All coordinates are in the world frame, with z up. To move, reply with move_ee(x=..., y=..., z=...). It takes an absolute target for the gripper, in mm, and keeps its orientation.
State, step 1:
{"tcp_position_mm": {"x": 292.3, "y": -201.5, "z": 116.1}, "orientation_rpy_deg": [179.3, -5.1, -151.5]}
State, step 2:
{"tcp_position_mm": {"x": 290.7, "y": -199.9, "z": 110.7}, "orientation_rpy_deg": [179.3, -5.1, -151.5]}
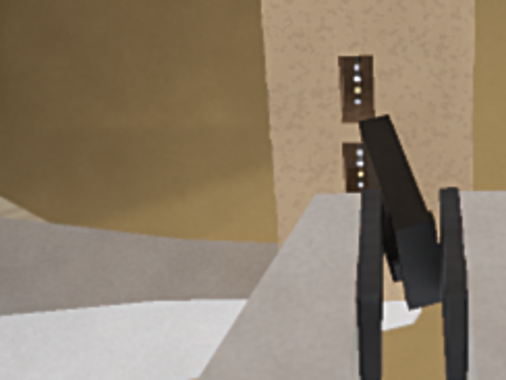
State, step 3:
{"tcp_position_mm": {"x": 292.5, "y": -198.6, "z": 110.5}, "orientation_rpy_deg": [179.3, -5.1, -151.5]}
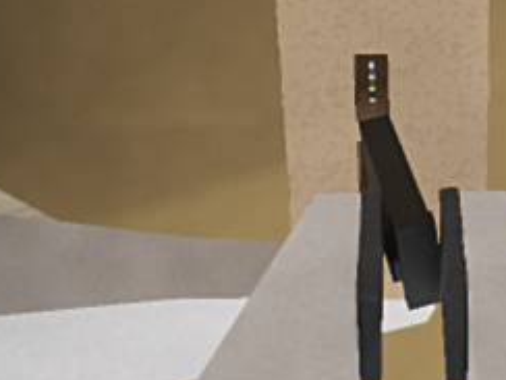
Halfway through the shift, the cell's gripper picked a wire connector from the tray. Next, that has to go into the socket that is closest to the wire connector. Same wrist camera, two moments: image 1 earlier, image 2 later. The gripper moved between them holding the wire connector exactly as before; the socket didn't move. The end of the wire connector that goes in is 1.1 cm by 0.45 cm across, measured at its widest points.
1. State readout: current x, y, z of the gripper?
{"x": 292.5, "y": -198.6, "z": 110.5}
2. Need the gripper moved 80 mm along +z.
move_ee(x=292.5, y=-198.6, z=190.5)
